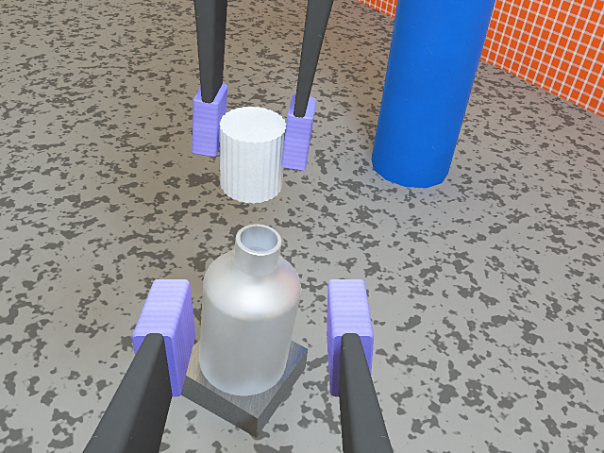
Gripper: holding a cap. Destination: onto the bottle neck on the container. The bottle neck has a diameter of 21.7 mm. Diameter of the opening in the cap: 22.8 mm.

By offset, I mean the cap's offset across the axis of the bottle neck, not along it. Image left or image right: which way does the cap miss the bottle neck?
Image left

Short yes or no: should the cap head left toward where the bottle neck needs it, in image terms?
No

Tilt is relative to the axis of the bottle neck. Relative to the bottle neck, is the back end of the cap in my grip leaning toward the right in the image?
No

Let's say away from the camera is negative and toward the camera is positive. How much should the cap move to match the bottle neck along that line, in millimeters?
+1.8 mm

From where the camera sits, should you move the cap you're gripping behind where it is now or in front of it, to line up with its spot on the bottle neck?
In front

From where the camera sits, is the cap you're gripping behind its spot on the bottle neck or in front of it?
Behind
